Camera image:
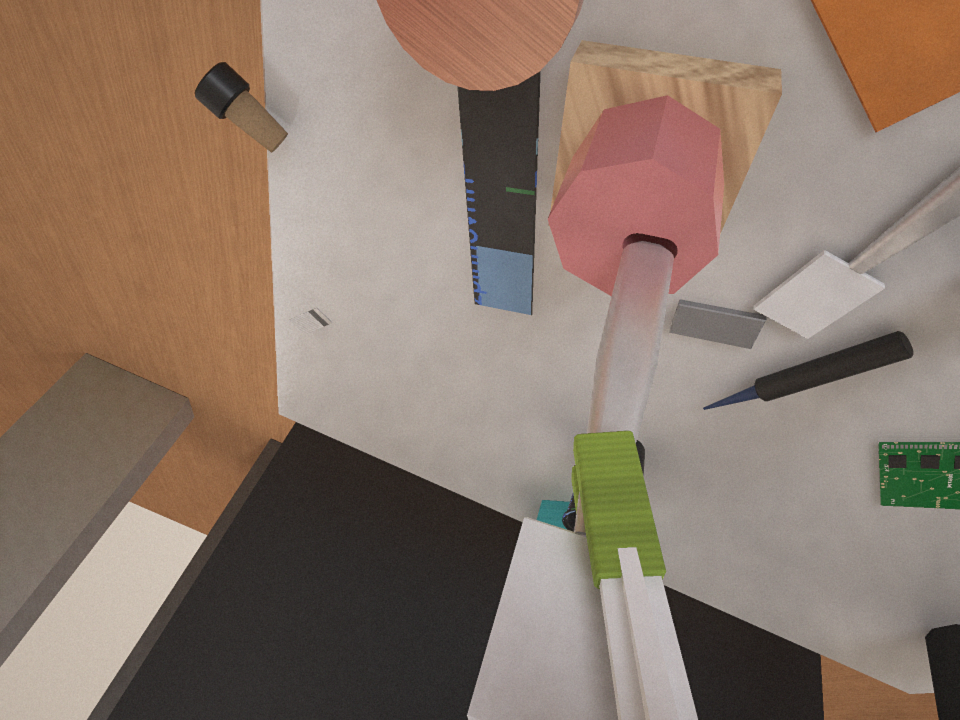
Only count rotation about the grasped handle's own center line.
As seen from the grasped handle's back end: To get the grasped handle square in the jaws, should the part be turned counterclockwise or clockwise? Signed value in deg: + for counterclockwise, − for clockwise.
6
